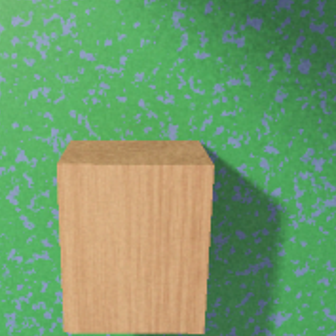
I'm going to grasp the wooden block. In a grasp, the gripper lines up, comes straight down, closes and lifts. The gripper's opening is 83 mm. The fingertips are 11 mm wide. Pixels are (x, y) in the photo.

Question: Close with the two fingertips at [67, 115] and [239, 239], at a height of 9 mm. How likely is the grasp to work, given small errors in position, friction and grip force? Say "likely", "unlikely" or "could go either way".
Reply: could go either way
